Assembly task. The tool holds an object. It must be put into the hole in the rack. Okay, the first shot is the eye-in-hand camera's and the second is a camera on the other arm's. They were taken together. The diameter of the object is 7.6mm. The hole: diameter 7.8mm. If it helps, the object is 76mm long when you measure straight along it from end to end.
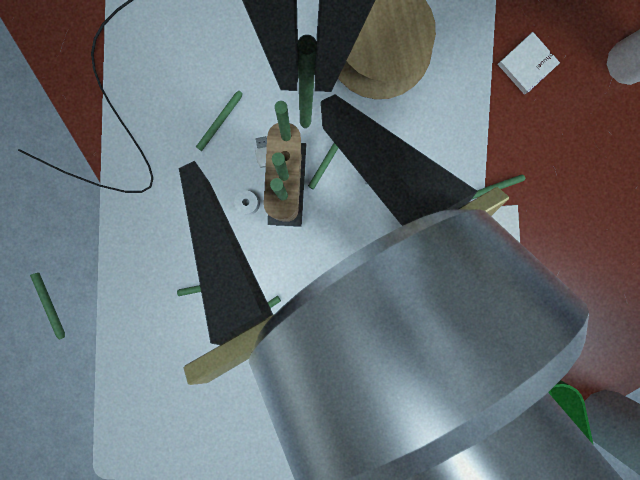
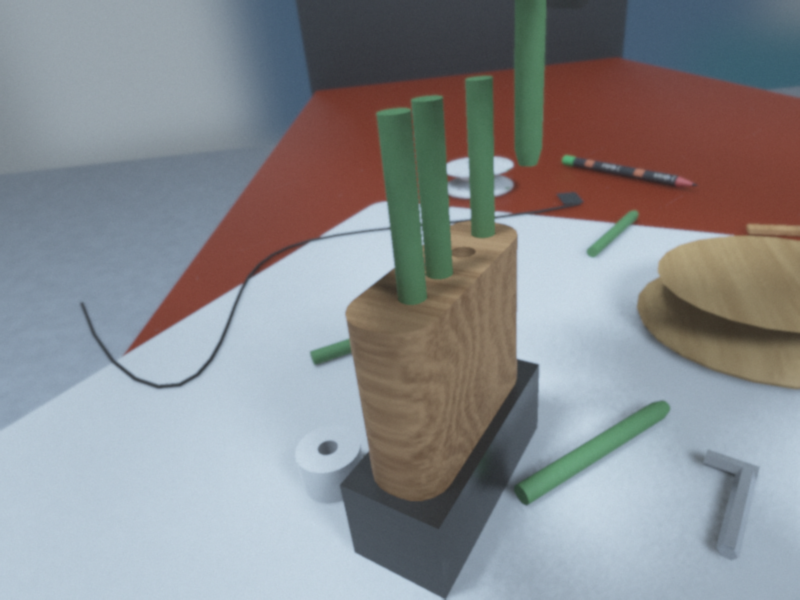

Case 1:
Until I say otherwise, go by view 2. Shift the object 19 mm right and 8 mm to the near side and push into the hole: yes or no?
No. That move goes the wrong way. Move the object 19 mm left and 8 mm to the near side. Then slide it straight in.
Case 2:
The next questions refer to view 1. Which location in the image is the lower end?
[305, 124]
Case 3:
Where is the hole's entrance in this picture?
[285, 155]
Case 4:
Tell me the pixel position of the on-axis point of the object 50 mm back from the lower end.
[306, 82]
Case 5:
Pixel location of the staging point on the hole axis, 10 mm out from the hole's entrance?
[284, 151]
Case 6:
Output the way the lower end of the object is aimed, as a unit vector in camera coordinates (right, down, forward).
[-0.01, -0.02, 1.00]
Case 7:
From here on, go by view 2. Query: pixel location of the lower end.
[527, 164]
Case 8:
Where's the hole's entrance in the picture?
[462, 252]
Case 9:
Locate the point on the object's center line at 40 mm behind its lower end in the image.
[530, 5]
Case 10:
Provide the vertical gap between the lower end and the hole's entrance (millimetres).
23 mm
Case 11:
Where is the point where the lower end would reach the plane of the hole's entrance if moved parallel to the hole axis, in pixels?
[526, 238]
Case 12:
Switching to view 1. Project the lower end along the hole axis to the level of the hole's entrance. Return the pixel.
[305, 137]
